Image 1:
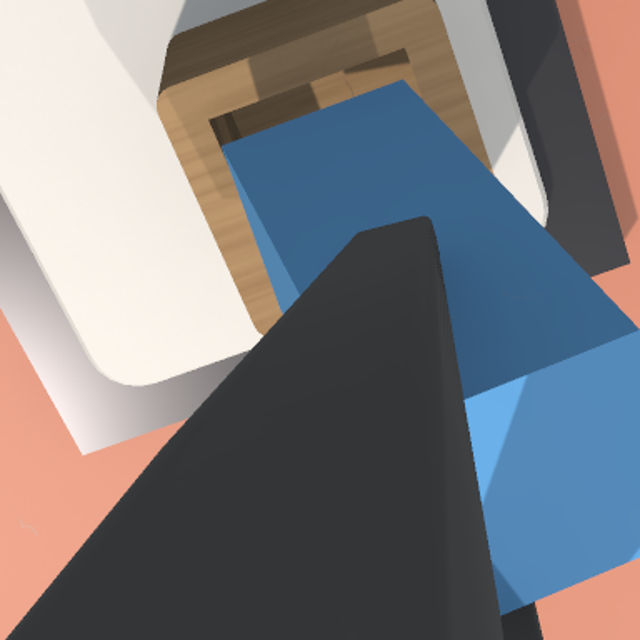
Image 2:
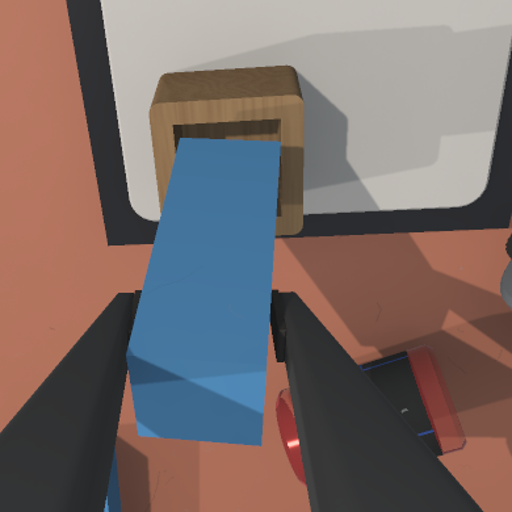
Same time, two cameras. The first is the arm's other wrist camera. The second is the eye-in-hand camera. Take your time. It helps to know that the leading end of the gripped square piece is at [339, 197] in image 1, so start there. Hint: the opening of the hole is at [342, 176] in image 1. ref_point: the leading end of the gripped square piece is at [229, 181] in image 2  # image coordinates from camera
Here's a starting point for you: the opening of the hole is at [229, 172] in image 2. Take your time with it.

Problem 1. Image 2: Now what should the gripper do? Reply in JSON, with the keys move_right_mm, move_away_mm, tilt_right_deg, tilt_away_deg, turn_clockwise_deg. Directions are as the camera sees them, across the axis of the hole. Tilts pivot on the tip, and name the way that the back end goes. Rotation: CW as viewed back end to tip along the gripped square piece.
{"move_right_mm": -0.2, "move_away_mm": 0.7, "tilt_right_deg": 4, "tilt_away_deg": -11, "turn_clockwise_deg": -4}
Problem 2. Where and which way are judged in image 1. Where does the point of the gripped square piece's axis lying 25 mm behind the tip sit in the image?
[395, 279]
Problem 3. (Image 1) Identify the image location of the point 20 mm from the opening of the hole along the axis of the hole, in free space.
[351, 236]
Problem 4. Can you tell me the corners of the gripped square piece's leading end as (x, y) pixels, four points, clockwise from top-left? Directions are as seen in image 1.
[221, 145], [402, 79], [447, 244], [280, 308]
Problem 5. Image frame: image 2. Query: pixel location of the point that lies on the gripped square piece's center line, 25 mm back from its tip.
[220, 246]
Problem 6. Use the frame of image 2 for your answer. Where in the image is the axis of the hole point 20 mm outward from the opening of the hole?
[228, 207]
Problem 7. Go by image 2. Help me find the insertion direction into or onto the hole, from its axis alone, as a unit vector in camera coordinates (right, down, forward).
[0.05, -0.57, 0.82]
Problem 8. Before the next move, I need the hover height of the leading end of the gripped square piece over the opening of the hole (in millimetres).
7.4
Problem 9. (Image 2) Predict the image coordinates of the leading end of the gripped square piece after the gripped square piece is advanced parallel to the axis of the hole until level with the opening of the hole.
[230, 169]
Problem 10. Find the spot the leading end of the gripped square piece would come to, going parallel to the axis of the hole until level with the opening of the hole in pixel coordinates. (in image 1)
[336, 176]
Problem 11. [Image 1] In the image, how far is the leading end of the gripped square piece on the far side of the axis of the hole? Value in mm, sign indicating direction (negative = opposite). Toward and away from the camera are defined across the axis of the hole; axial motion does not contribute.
-0.1
